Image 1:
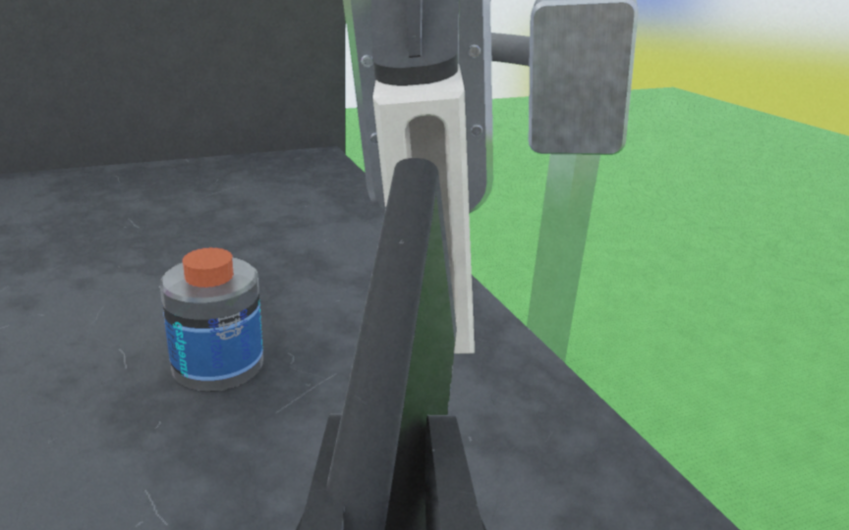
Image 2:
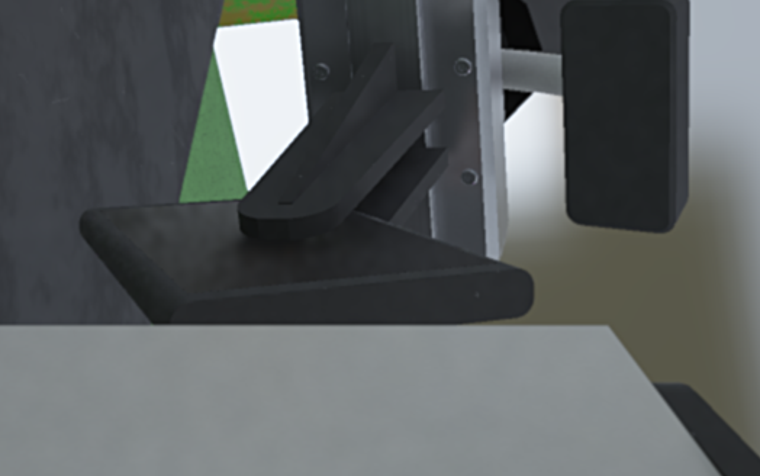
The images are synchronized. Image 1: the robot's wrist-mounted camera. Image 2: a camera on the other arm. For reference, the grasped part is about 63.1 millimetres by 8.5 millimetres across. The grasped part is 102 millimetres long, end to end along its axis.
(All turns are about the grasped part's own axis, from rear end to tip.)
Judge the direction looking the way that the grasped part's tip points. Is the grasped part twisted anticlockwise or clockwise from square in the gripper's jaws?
anticlockwise
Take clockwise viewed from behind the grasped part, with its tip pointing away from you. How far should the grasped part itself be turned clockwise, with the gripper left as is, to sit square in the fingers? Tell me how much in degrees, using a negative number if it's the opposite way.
8
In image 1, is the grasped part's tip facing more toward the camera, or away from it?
away
